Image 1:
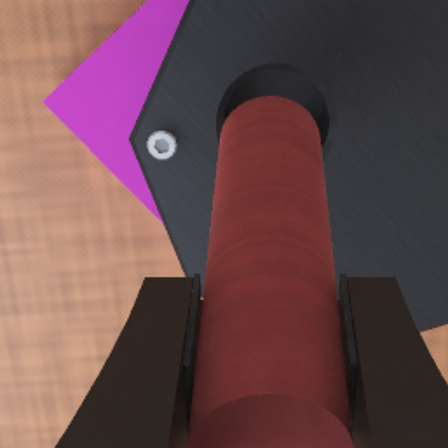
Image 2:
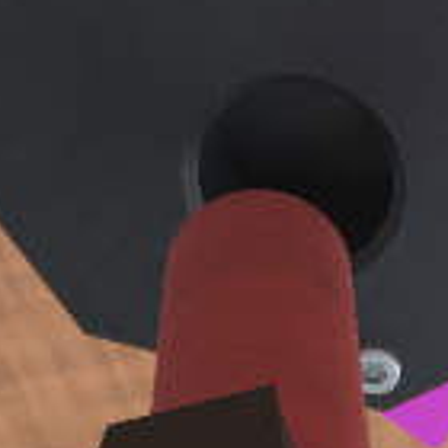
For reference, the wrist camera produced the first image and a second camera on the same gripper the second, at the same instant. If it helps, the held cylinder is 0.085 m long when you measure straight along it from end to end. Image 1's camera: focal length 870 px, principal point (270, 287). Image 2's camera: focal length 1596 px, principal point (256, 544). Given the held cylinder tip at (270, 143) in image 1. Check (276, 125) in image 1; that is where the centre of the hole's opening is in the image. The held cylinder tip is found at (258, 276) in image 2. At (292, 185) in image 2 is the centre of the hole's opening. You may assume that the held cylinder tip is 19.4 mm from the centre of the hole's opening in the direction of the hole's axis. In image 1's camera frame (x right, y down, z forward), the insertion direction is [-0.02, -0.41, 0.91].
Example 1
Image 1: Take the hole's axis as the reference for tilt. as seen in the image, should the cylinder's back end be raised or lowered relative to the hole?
it should be raised.
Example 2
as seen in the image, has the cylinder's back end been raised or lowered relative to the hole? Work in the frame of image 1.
it's been lowered.
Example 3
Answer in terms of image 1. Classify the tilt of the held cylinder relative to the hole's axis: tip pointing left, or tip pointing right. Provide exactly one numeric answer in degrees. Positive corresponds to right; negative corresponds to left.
1
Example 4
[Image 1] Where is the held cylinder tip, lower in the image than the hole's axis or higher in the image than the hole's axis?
higher
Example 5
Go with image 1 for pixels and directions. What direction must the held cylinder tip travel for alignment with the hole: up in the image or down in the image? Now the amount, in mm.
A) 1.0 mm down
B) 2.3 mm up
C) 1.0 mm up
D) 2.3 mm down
A
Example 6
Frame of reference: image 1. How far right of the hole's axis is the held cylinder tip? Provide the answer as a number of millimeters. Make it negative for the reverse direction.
-1.8
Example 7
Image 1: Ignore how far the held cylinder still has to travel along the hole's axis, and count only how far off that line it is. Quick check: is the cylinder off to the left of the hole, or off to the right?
It's off to the left.
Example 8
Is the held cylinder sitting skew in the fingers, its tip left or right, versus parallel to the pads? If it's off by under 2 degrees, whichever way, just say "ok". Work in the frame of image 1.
ok
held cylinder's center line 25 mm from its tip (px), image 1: (270, 205)
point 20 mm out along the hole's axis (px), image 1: (279, 149)
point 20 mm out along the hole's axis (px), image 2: (261, 262)
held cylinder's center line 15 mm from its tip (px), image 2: (258, 342)
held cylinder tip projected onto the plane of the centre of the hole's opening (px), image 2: (288, 201)
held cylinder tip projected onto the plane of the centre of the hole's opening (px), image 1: (268, 120)
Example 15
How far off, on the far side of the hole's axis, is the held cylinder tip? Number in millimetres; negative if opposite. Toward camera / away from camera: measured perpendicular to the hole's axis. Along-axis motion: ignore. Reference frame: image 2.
2.1
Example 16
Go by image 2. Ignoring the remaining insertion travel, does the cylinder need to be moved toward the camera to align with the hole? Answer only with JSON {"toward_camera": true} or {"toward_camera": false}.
{"toward_camera": true}
